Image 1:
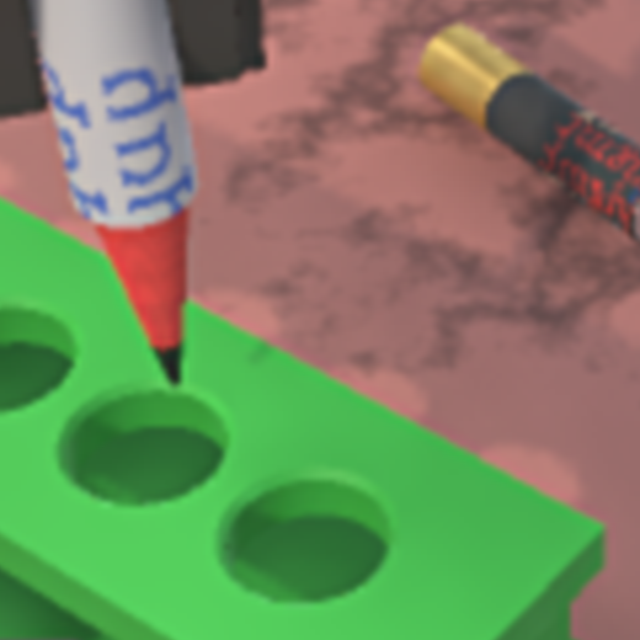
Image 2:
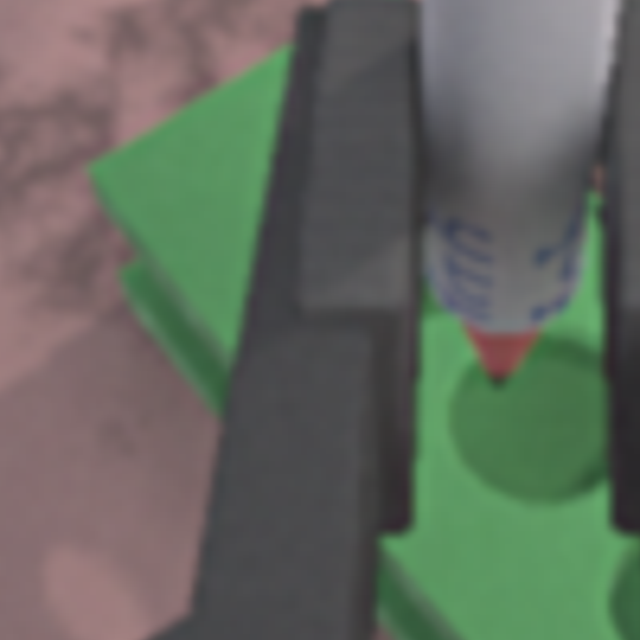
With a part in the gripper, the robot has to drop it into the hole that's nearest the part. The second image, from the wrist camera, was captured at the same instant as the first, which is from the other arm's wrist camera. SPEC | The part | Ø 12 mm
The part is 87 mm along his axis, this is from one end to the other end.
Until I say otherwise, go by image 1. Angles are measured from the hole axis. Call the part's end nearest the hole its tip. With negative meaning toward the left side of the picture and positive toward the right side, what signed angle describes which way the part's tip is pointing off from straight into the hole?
+1.6°
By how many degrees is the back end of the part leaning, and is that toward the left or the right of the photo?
1.6°, toward the left.
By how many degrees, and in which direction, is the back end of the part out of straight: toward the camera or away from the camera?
3.8°, away from the camera
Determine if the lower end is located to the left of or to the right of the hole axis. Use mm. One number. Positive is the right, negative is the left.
3.9
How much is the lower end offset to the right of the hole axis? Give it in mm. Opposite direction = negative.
3.9
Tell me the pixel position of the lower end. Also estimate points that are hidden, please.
[175, 382]
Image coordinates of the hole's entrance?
[146, 440]
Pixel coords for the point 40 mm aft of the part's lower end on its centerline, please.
[110, 62]
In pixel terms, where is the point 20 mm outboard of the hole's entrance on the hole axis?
[122, 301]
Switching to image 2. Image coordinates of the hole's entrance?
[542, 412]
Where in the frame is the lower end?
[498, 382]
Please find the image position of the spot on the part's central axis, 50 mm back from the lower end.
[513, 107]
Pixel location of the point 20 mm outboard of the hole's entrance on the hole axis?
[545, 310]
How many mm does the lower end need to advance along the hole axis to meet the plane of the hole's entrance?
7.2 mm
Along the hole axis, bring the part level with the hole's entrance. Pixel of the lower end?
[498, 416]
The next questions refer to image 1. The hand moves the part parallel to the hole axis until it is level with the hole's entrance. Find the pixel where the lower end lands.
[183, 431]
